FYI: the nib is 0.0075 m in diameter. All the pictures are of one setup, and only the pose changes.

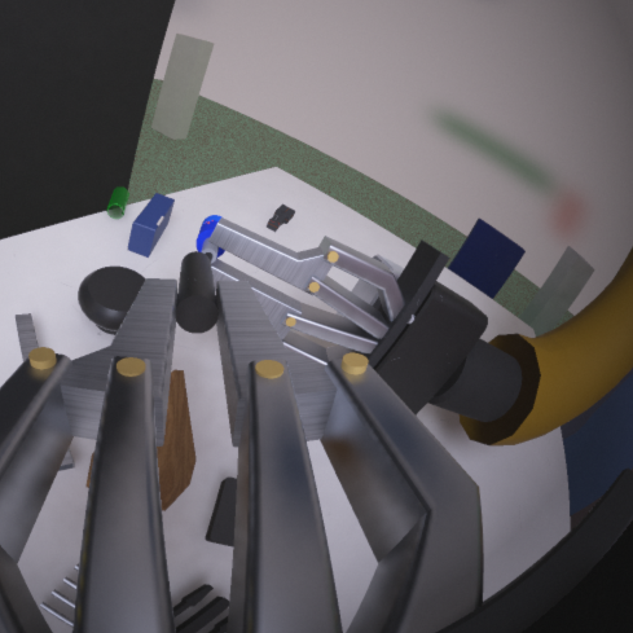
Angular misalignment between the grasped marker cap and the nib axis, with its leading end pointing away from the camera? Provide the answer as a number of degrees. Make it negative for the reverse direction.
6
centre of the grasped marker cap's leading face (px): [196, 265]
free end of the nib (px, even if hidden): [206, 265]

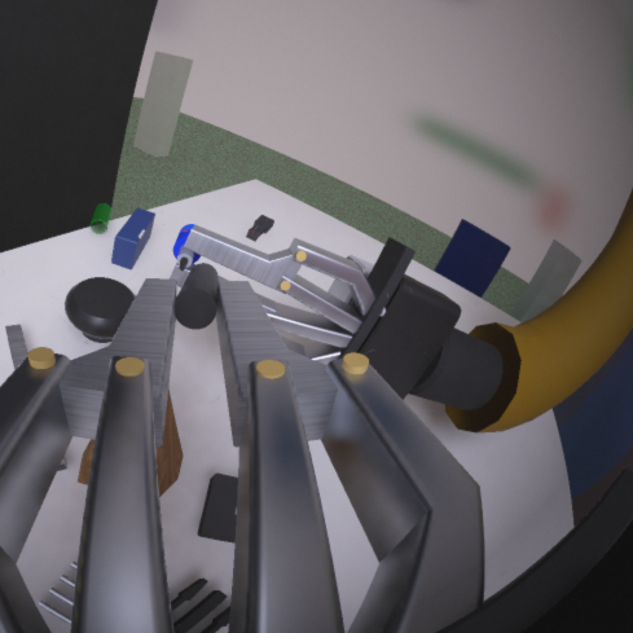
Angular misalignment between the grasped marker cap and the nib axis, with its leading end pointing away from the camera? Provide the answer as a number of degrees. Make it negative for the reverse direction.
10
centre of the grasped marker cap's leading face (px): [203, 277]
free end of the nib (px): [182, 268]

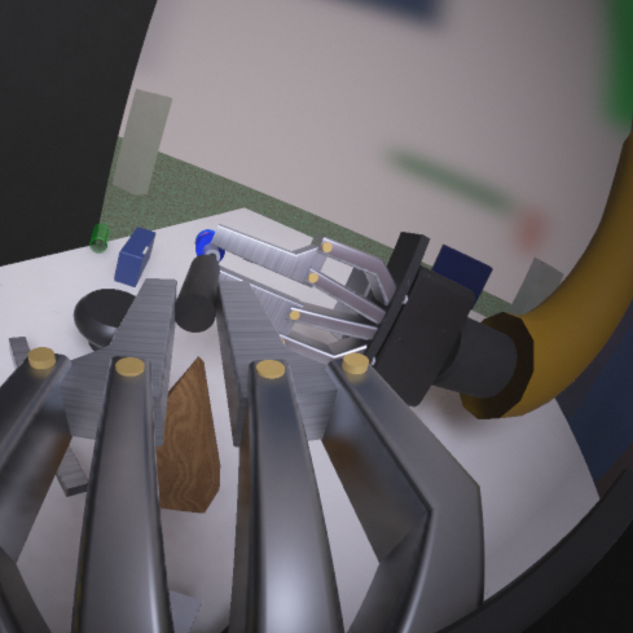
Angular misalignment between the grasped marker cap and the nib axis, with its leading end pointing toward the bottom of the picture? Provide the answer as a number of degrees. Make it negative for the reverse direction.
-3
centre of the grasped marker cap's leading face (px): [205, 268]
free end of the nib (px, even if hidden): [213, 261]

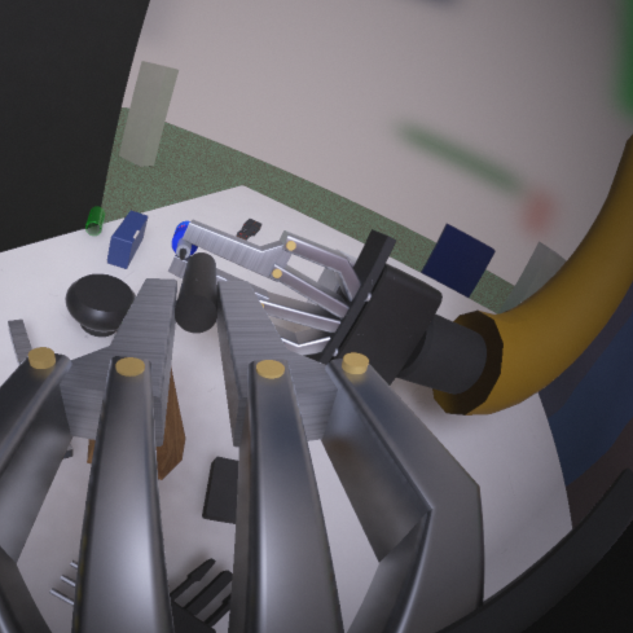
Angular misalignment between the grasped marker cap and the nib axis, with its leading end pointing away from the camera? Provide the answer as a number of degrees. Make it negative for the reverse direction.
0
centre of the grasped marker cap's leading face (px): [201, 266]
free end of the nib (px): [182, 257]

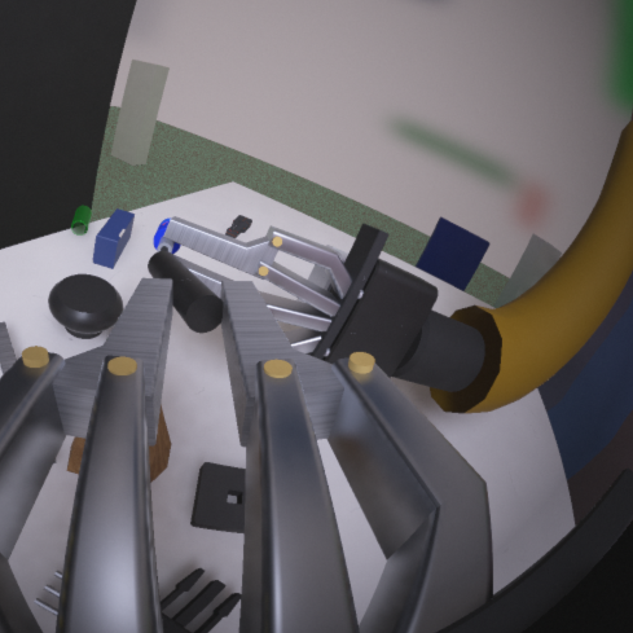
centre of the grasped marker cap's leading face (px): [162, 264]
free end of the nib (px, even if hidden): [162, 256]
